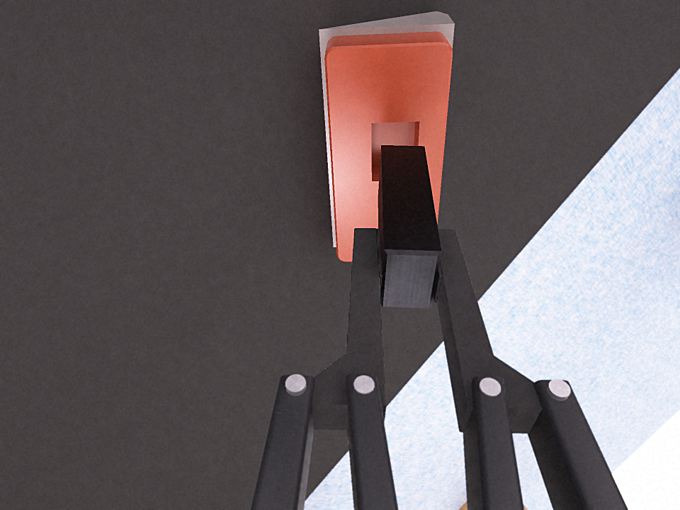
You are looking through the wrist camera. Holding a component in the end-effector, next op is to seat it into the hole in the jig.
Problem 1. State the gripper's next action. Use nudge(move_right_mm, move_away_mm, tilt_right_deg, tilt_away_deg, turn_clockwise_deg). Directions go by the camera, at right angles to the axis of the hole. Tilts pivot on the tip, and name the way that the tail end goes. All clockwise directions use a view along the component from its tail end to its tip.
nudge(-1.0, 2.3, 2, -4, -3)
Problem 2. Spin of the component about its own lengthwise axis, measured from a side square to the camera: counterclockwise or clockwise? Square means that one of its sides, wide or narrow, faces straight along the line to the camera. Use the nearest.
Clockwise
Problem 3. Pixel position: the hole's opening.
(394, 152)
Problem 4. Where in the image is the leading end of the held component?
(400, 171)
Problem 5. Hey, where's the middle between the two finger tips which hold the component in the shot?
(403, 242)
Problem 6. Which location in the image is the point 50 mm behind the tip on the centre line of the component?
(407, 260)
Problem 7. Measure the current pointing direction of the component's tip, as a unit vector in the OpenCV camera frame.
[0.05, -0.66, 0.75]
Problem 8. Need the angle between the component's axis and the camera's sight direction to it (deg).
32°
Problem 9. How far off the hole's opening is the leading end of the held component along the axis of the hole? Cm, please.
2.1 cm
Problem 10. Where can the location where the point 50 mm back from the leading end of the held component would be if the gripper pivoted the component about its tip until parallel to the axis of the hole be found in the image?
(412, 251)
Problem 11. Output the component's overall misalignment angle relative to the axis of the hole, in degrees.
4°
